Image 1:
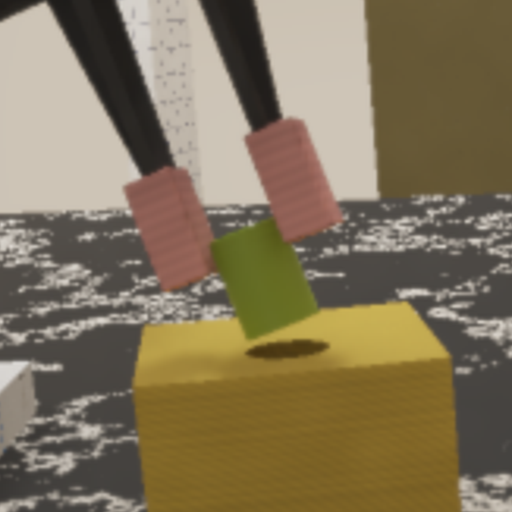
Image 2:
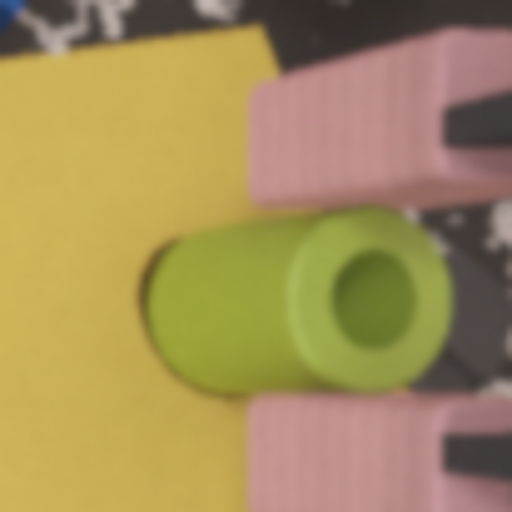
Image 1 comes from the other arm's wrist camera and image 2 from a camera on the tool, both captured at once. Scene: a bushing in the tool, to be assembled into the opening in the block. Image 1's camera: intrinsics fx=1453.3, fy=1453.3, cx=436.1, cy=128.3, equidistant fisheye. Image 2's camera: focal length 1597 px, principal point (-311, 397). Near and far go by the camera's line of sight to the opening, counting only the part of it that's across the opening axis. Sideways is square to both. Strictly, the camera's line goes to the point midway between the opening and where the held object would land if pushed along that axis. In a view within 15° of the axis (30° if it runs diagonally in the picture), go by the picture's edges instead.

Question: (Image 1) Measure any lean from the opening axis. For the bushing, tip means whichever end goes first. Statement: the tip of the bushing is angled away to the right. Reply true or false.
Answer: true
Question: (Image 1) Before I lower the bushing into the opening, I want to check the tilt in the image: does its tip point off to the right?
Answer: Yes
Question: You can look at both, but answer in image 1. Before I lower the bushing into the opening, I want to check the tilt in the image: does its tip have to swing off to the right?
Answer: No
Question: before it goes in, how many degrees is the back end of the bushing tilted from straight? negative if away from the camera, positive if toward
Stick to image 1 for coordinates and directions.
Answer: -9.1°
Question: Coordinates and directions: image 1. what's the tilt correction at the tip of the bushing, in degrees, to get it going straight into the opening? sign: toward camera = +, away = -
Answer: -9.1°
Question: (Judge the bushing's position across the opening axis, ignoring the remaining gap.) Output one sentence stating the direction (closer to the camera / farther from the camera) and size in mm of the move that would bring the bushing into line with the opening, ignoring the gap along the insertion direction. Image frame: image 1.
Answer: Move it 2.0 mm closer to the camera.
